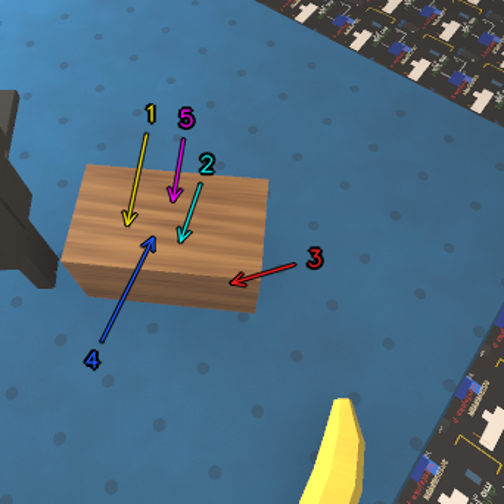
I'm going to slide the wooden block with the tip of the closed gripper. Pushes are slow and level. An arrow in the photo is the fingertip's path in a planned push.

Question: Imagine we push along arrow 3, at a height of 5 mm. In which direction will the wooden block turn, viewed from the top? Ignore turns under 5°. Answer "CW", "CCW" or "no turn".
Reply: CW
